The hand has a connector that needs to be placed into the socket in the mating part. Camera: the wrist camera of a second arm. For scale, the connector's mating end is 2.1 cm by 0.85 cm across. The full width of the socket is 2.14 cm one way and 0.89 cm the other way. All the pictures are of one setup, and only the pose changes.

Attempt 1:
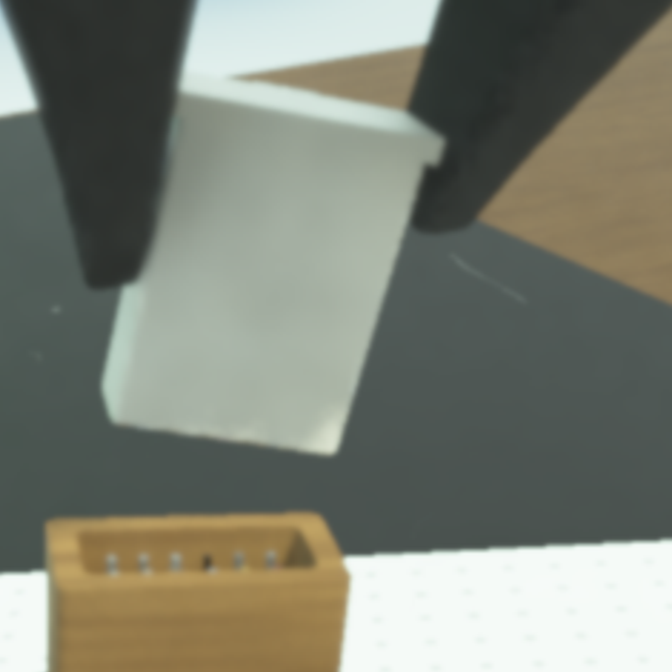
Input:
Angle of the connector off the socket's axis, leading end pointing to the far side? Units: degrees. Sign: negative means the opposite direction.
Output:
0
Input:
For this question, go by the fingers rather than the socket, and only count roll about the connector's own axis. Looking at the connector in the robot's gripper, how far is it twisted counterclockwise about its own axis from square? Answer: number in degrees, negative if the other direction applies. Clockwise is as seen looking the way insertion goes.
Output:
-6
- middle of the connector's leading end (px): (217, 421)
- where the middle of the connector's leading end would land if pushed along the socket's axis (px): (210, 523)

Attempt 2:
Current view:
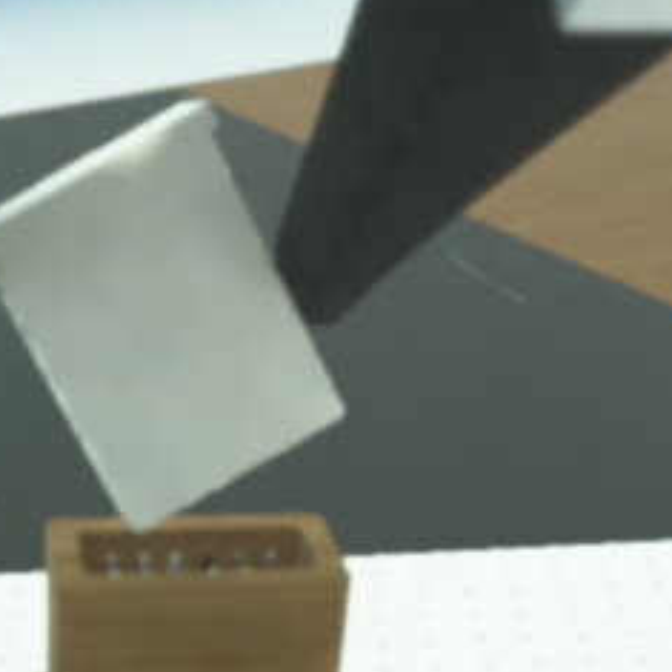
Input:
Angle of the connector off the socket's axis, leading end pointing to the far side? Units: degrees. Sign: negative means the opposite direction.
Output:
-3
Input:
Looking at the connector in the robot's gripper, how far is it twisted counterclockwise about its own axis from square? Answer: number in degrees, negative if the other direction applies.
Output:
+3
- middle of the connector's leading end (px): (230, 464)
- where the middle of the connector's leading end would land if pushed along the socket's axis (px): (224, 547)

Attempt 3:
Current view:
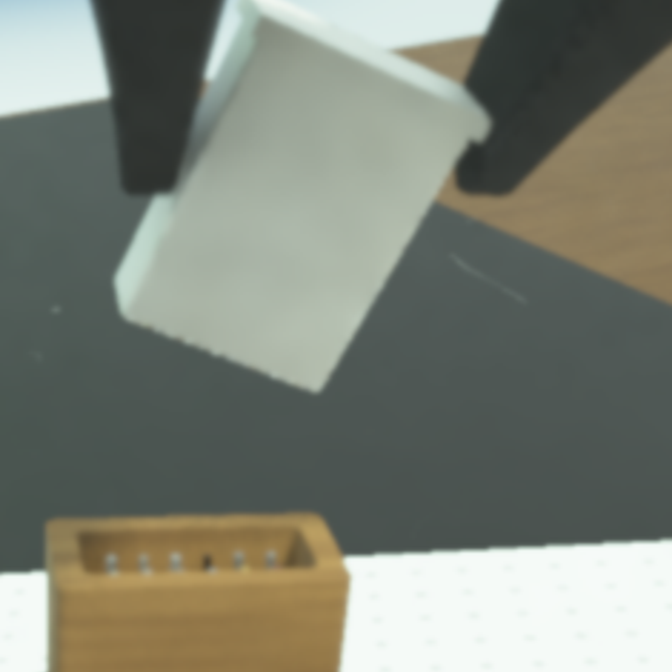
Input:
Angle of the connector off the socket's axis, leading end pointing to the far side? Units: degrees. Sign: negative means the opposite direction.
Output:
+4
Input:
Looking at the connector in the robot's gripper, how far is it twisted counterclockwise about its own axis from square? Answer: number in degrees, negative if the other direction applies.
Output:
-2
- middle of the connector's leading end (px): (216, 336)
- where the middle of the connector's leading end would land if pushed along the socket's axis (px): (206, 484)

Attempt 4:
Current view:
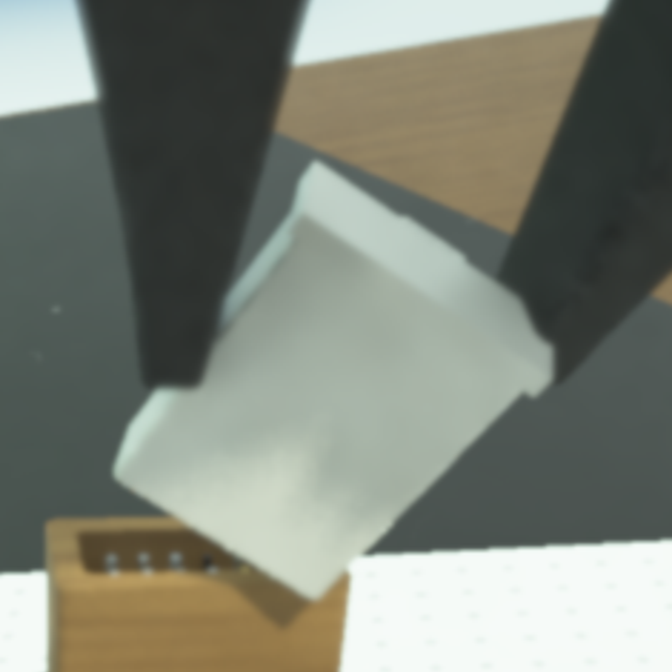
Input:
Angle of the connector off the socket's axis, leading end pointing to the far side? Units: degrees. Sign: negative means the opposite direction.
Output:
+15
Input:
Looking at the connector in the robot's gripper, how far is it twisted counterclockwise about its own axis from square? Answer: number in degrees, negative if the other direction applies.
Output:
-20
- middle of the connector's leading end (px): (222, 513)
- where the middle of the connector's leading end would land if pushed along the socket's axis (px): (217, 574)

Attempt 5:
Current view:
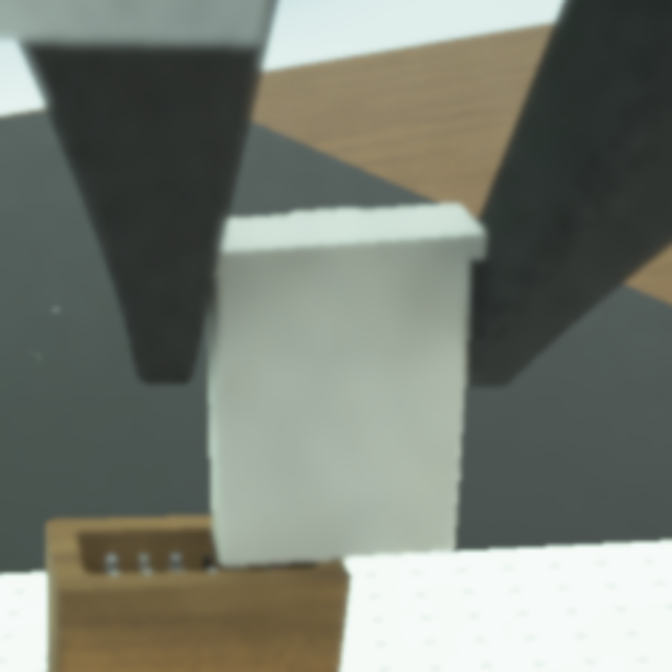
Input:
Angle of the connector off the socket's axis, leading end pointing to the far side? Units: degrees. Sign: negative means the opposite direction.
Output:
+2
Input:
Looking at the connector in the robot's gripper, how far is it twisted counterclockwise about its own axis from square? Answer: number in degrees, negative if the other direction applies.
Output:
0
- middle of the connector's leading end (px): (330, 539)
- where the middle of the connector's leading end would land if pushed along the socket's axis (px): (329, 549)
